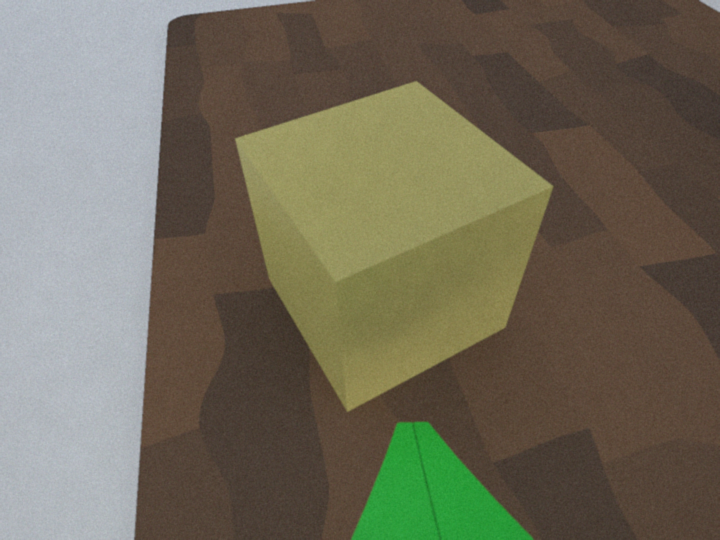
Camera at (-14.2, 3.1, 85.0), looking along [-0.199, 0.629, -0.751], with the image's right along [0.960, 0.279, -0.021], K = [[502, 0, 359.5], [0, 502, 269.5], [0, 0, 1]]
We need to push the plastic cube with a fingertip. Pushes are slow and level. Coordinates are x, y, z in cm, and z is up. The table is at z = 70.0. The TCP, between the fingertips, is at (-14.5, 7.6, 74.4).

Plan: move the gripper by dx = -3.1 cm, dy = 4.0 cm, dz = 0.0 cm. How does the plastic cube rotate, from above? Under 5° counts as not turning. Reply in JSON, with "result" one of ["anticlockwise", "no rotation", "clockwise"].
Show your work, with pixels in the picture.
The push goes from (412, 439) to (334, 274).
In the picture, it goes mostly up.
The center of mass is at (382, 241). Projected to the push's height, it's at (383, 214).
The push's line passes left of the center of mass.
Pushing up, left of the center of mass, turns it clockwise.
Answer: {"result": "clockwise"}

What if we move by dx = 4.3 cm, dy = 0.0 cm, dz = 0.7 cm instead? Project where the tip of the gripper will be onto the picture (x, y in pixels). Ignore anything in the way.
(636, 482)

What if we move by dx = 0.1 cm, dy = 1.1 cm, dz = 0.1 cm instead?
(428, 392)

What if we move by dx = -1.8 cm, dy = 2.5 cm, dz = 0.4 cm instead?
(361, 319)

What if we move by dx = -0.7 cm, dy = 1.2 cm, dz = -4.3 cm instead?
(390, 454)

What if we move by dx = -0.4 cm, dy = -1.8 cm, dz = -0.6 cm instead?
(371, 527)
